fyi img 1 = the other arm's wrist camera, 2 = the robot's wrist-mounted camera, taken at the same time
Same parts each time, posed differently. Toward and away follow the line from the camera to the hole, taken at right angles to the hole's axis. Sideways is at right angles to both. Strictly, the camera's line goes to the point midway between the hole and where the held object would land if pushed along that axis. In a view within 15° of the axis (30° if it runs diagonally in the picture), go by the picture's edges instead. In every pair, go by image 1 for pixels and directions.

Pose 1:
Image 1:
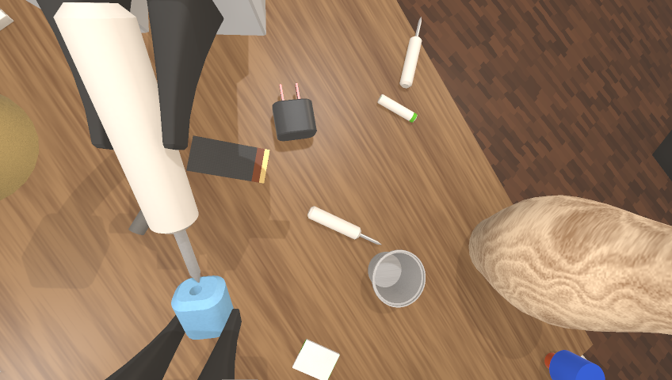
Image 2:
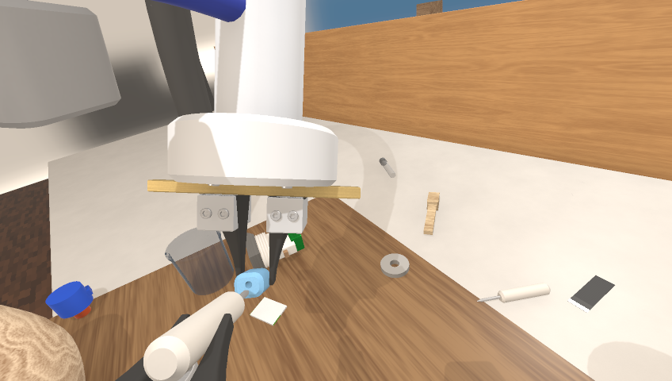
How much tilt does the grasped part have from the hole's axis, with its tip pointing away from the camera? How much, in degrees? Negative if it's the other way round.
-1
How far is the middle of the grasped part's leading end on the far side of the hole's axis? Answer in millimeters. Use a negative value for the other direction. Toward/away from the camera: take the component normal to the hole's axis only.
2.3
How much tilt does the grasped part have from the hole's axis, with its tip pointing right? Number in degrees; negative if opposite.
-1
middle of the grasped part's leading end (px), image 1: (198, 282)

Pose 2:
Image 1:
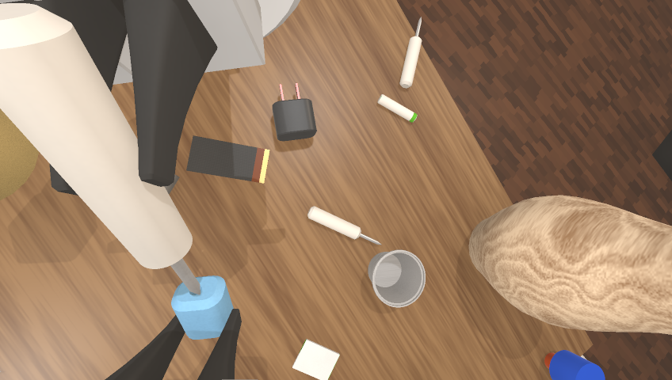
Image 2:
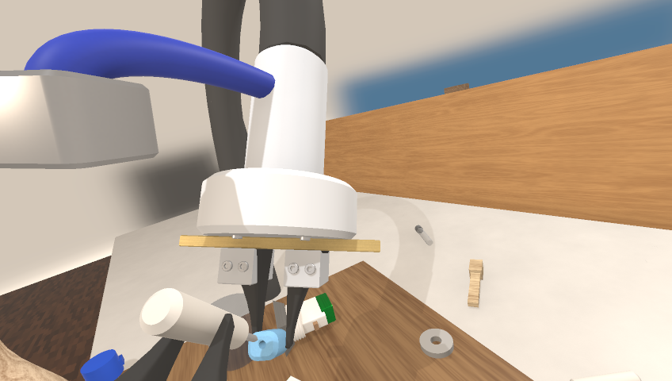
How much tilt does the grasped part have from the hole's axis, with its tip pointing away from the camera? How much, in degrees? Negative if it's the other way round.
9
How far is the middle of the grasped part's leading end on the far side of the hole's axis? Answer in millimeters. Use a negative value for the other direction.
-3.0
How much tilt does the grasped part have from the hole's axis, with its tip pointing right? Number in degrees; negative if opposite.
6
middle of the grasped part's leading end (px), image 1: (199, 294)
